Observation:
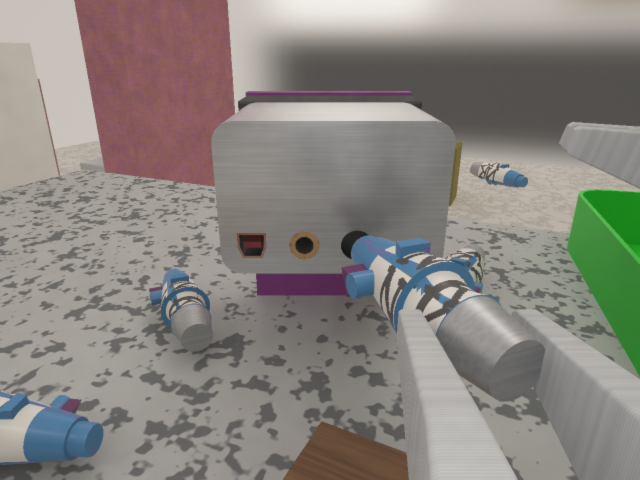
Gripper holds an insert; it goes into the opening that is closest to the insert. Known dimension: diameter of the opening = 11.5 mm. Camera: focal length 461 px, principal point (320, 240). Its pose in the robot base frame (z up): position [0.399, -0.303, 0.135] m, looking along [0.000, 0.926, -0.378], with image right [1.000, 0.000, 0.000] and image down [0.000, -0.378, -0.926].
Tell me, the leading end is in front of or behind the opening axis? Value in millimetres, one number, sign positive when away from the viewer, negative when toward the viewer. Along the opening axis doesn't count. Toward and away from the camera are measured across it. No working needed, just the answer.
-2.4
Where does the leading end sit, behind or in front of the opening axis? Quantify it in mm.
2.4 mm in front
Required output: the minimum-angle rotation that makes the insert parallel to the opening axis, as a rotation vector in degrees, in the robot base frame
[1, 0, -22]
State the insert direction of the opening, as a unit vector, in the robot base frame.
[0.00, 1.00, 0.00]
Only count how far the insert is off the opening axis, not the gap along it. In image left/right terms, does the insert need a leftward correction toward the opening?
Yes
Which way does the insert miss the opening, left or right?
right
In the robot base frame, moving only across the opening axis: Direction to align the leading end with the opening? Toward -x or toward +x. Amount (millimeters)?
1.9 mm -x
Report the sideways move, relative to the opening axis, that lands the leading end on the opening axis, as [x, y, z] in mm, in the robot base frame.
[-1.9, 0.0, -2.9]
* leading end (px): (365, 250)
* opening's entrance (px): (356, 245)
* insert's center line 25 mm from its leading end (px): (404, 281)
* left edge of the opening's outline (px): (341, 248)
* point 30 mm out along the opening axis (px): (364, 284)
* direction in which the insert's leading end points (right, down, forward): [-0.37, -0.34, 0.87]
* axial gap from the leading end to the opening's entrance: 11.4 mm
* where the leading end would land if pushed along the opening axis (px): (362, 237)
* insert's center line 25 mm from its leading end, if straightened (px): (373, 285)
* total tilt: 22°
